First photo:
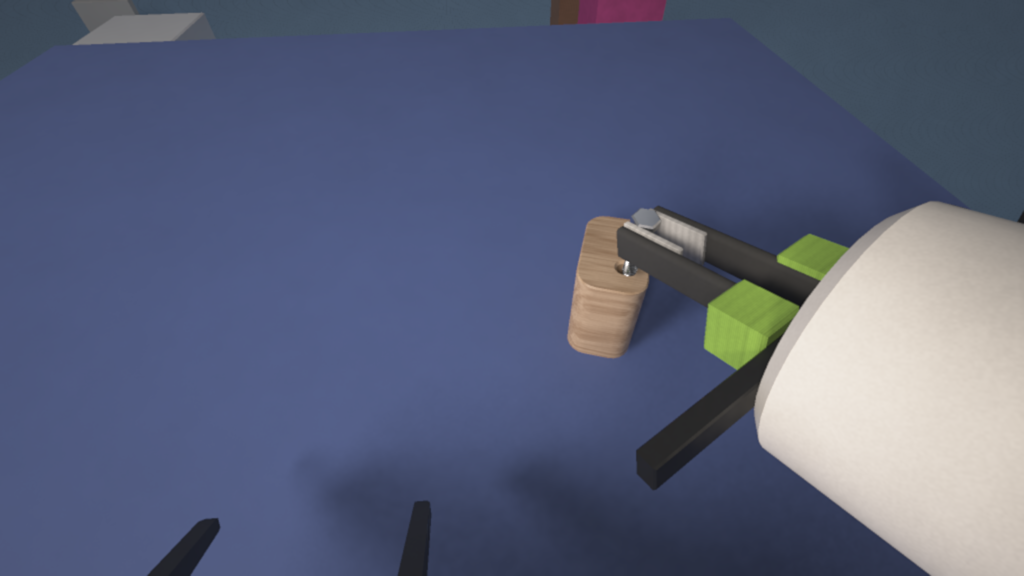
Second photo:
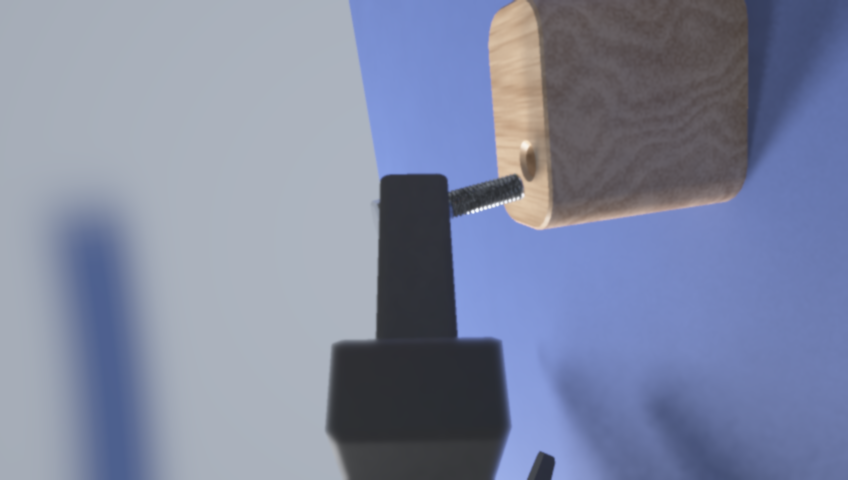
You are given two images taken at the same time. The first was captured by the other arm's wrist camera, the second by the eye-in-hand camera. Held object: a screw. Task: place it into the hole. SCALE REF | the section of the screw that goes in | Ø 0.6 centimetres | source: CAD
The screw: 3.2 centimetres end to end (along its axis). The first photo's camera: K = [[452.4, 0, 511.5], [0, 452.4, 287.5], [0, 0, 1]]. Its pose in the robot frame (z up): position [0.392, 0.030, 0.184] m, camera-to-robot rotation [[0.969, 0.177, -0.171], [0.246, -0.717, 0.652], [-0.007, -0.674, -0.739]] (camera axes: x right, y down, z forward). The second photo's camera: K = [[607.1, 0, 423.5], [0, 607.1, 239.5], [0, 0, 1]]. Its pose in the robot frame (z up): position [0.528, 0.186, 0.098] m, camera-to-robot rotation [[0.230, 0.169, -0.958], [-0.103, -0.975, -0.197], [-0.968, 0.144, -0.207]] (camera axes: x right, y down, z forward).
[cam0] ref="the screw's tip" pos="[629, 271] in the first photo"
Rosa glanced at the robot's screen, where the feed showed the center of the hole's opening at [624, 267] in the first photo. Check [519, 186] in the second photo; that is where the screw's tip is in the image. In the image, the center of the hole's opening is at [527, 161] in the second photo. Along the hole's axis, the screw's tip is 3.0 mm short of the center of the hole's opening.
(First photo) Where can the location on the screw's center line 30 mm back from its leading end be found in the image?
[645, 220]

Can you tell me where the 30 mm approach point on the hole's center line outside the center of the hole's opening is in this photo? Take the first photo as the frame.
[638, 211]

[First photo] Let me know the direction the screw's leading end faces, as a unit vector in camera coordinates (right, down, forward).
[0.01, 0.58, 0.82]

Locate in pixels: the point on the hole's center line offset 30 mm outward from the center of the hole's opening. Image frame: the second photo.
[392, 178]

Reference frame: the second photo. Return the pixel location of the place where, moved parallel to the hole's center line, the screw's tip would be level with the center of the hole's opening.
[532, 184]

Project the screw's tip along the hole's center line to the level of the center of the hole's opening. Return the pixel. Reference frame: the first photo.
[627, 276]

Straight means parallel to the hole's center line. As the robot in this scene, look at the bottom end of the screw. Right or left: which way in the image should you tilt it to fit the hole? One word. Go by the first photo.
right

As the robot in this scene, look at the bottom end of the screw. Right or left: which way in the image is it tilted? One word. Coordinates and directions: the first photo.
left

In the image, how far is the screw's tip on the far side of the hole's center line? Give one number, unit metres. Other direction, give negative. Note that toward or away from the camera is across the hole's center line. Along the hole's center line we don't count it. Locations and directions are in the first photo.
-0.005

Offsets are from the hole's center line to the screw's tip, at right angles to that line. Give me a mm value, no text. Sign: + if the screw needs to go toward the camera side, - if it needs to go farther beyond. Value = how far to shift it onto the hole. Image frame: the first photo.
-5

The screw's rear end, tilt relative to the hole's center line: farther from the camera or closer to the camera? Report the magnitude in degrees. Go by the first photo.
Closer, 7°

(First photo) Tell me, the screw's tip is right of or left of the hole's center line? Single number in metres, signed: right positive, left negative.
0.002

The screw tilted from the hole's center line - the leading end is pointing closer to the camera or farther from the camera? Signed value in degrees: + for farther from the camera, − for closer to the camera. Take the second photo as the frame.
1

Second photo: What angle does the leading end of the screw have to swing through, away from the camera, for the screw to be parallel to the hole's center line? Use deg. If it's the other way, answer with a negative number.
-1
